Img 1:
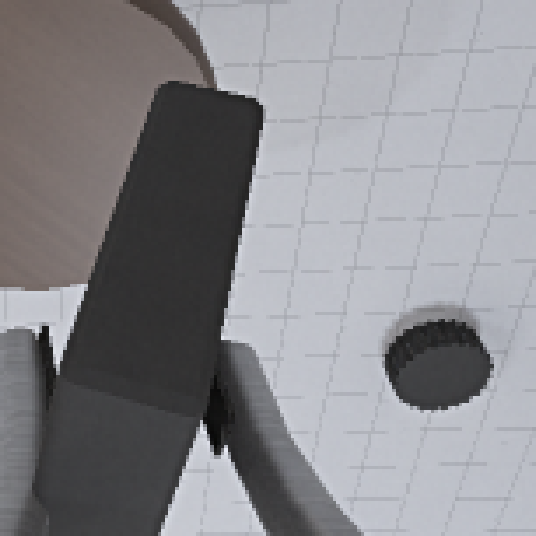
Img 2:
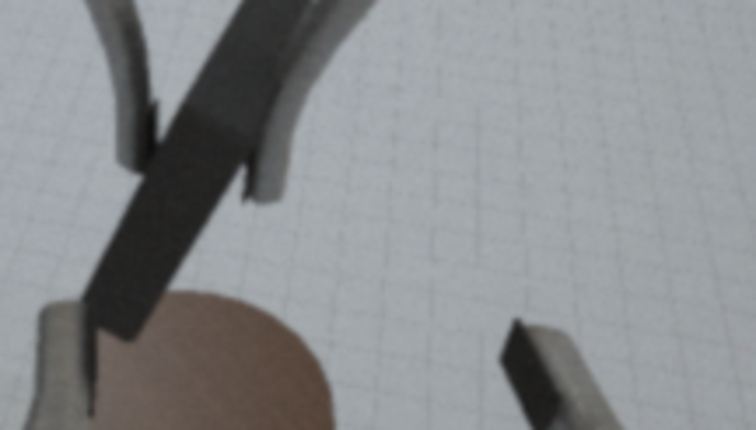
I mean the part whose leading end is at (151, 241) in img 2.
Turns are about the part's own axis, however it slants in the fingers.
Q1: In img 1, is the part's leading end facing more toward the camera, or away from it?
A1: Toward
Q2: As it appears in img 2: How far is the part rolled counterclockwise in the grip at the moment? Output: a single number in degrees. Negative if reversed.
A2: -19
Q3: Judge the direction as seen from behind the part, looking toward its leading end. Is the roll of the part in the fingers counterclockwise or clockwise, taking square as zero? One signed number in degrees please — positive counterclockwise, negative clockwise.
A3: 19
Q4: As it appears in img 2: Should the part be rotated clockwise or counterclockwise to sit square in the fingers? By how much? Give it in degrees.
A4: Counterclockwise, 19°
